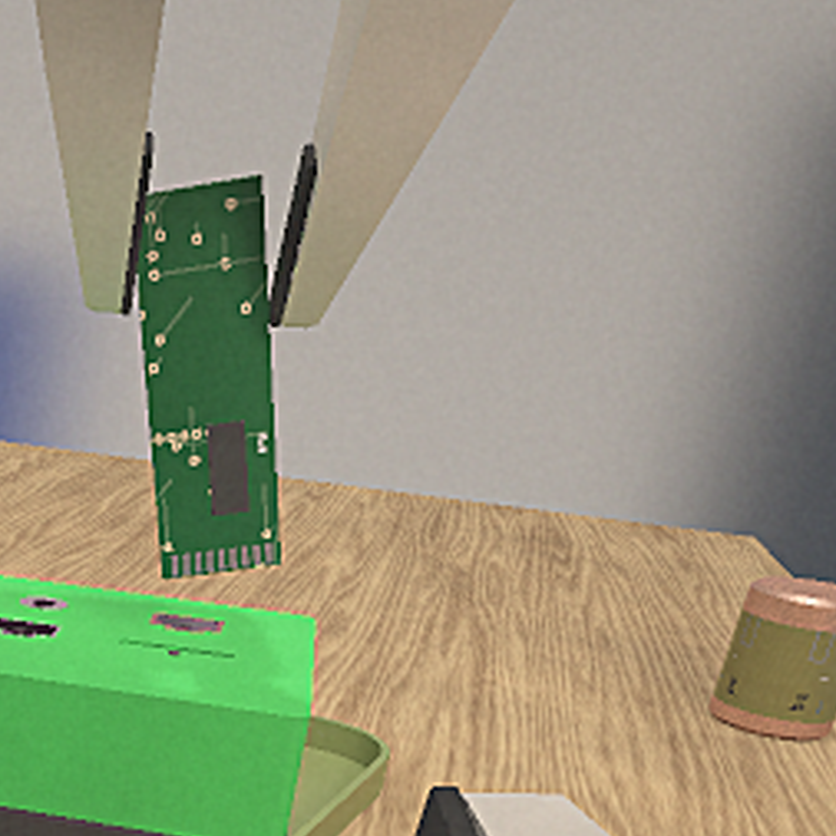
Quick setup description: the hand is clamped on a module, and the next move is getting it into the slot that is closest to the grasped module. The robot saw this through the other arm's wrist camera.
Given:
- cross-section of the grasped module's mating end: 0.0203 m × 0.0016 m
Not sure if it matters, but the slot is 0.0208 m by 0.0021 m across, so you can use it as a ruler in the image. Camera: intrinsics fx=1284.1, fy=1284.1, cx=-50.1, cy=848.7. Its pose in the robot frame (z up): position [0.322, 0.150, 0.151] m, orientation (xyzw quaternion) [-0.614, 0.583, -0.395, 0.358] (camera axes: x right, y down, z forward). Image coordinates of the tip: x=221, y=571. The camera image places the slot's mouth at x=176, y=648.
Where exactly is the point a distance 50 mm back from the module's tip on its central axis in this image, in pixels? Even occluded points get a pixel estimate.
x=200, y=260
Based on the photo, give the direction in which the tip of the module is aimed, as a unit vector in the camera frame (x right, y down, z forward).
[0.15, 0.90, 0.40]
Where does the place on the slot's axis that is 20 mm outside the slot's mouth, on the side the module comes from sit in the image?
x=192, y=538
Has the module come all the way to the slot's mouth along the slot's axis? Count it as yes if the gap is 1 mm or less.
no
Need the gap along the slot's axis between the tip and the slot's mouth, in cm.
1.54 cm
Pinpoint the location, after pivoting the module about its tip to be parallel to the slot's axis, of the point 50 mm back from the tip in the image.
x=271, y=257
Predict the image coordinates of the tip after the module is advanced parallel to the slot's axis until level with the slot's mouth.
x=207, y=656
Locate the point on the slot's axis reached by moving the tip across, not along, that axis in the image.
x=188, y=564
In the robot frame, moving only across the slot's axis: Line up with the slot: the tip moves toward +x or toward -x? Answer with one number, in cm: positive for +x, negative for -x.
0.38
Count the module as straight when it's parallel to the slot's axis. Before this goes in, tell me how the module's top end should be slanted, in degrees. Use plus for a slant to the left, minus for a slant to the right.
-13°
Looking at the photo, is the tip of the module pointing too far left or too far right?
It's pointing too far right.
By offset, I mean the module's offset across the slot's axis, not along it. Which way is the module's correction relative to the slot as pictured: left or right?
Left
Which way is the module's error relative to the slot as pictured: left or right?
Right
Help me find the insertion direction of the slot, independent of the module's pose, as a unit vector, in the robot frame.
[0.00, 0.00, -1.00]
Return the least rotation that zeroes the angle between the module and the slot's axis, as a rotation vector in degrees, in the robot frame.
[13, -2, 0]
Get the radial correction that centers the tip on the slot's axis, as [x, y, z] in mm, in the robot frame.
[3.8, 5.1, 0.0]
